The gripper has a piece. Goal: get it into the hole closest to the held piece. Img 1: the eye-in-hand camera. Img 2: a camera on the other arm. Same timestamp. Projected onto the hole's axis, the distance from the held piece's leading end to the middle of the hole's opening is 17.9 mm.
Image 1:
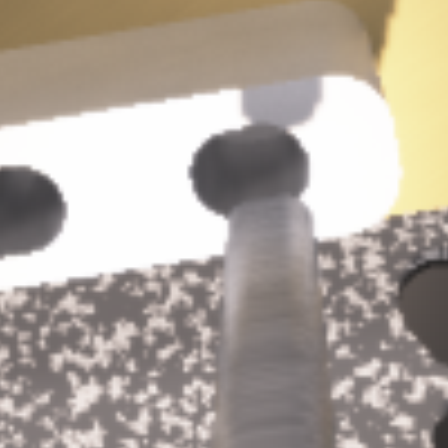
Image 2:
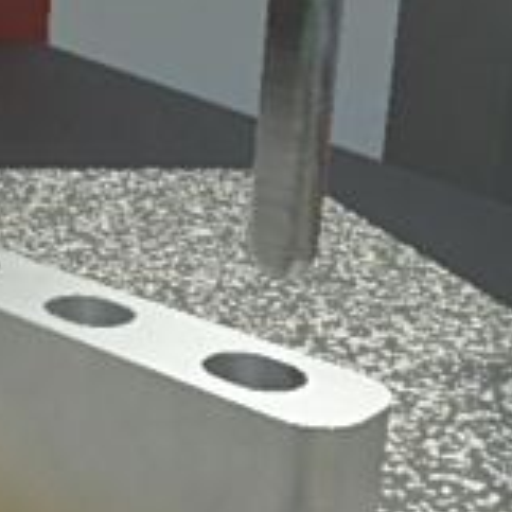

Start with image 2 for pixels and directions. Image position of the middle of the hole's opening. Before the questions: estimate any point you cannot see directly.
[254, 371]

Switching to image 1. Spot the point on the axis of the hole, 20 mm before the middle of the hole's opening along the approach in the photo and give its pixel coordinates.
[249, 225]

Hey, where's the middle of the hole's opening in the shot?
[250, 172]

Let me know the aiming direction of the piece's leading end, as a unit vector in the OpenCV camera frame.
[-0.01, -0.27, 0.96]

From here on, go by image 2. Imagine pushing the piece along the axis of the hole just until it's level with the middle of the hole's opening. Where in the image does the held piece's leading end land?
[270, 376]

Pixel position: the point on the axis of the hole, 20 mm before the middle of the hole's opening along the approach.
[264, 257]

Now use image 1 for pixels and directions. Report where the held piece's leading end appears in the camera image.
[270, 214]

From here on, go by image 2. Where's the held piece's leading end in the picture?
[279, 273]

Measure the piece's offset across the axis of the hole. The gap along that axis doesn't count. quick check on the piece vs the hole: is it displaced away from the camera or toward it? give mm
toward the camera, 1 mm

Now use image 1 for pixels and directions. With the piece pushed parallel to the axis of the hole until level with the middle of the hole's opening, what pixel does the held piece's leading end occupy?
[269, 167]

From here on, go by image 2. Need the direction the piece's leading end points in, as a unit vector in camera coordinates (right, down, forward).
[-0.06, 0.97, 0.22]

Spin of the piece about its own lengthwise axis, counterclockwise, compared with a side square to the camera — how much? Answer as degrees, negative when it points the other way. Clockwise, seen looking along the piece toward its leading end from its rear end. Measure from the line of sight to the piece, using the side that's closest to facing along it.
-32

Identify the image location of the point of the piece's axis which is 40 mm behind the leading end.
[303, 28]

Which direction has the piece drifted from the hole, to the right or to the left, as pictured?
It has drifted to the right.

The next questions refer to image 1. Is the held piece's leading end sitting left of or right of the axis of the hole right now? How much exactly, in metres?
right, 0.003 m

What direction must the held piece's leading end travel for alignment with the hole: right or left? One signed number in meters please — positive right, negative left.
-0.003
